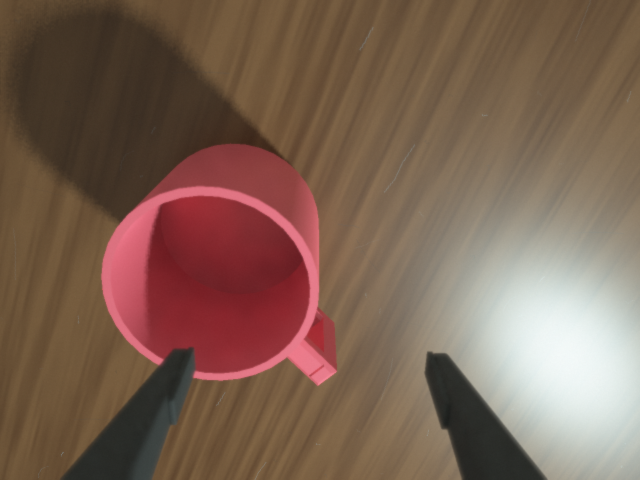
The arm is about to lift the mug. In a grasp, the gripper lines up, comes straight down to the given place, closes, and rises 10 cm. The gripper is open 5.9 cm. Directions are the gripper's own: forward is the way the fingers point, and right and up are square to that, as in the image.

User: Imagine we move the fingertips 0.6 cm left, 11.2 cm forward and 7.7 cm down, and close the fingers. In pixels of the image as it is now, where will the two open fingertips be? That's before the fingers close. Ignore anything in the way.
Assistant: (239, 359) and (356, 361)

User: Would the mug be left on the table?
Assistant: Yes

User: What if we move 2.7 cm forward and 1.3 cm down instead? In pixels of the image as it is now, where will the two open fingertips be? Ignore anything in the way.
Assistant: (216, 343) and (405, 347)

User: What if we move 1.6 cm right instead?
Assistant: (258, 359) and (488, 363)

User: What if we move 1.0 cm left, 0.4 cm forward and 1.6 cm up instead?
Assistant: (155, 293) and (389, 297)

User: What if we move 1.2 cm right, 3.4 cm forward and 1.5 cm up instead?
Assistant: (255, 251) and (448, 255)

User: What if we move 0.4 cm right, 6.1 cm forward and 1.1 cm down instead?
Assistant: (241, 287) and (401, 290)

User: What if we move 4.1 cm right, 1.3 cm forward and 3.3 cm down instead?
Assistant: (346, 425) and (540, 428)

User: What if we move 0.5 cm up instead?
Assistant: (194, 342) and (427, 347)

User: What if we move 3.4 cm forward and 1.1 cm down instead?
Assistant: (220, 324) and (402, 328)
